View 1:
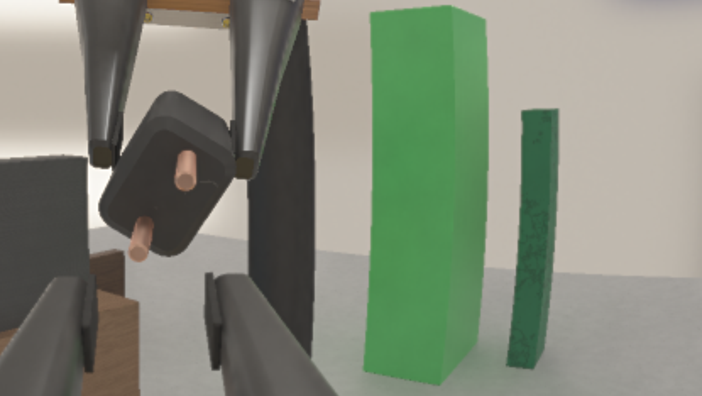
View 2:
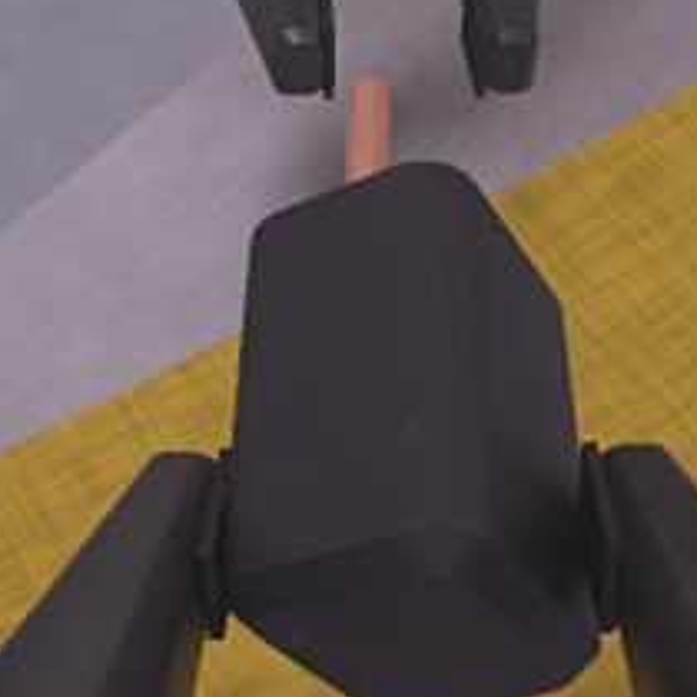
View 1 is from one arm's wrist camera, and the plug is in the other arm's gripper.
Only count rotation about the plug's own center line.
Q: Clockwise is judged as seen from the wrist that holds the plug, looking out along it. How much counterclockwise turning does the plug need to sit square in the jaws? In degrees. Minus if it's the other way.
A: -27
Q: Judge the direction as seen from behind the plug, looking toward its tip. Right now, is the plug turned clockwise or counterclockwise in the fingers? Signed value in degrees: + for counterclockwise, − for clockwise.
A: 27
